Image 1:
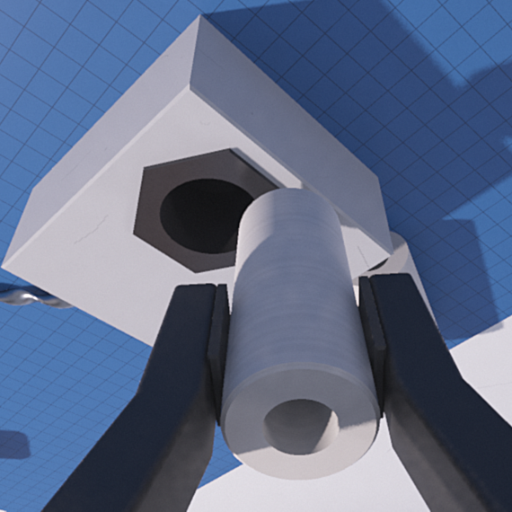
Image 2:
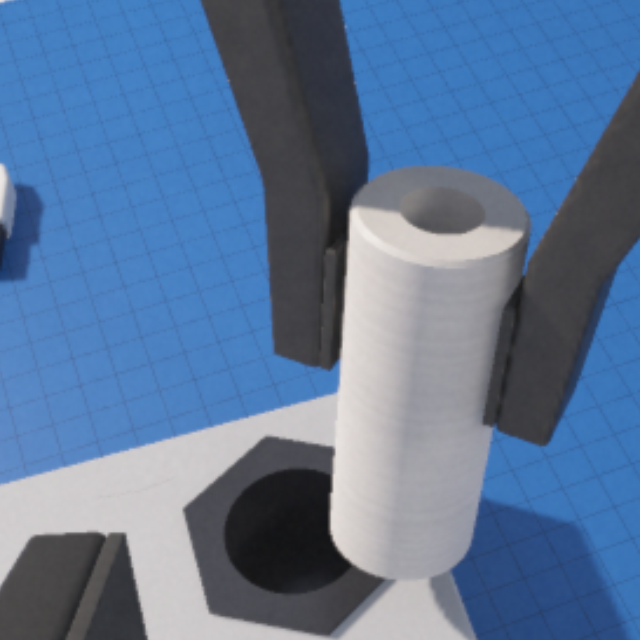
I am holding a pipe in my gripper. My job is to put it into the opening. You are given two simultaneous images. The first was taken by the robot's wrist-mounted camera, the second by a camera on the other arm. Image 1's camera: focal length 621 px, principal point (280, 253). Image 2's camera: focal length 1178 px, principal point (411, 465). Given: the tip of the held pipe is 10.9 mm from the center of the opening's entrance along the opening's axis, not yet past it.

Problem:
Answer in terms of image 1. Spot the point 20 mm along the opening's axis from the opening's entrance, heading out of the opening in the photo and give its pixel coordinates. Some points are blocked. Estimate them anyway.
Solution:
(205, 275)
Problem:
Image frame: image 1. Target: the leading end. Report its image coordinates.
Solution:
(290, 234)
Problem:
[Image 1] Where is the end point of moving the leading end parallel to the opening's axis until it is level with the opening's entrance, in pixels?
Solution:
(288, 205)
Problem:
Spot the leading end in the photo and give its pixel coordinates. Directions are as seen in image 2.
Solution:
(401, 525)
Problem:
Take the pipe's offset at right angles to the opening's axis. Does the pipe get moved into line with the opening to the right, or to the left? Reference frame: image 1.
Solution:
left
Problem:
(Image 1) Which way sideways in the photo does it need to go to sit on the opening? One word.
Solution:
left
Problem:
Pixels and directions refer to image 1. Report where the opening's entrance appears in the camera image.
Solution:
(210, 218)
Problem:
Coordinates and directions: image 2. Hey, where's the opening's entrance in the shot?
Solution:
(295, 529)
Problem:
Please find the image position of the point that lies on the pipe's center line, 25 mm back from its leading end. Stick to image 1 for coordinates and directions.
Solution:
(293, 290)
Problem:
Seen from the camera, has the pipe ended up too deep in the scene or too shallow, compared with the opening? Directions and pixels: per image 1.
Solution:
Too shallow
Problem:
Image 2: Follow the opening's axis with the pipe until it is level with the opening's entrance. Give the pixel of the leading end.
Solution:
(403, 553)
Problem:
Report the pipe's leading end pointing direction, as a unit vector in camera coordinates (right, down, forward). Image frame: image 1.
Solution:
[-0.01, -0.49, 0.87]
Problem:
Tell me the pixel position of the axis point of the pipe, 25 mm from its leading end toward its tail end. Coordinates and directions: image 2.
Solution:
(415, 419)
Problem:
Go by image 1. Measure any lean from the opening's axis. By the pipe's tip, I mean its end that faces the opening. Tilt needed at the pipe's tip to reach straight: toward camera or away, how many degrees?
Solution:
Toward, 15.6°
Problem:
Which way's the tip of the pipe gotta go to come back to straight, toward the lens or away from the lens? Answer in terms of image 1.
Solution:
Toward
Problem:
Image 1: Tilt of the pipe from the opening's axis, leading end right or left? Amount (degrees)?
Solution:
1.3 degrees right
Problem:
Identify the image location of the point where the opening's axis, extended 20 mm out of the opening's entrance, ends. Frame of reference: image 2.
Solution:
(282, 474)
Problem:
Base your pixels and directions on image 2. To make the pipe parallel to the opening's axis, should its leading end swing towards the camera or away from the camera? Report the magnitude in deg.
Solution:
13.3 degrees away
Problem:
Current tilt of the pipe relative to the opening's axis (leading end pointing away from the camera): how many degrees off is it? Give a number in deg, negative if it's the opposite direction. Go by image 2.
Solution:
-13.3
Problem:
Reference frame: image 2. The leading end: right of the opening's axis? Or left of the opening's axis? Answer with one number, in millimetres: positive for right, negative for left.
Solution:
+19
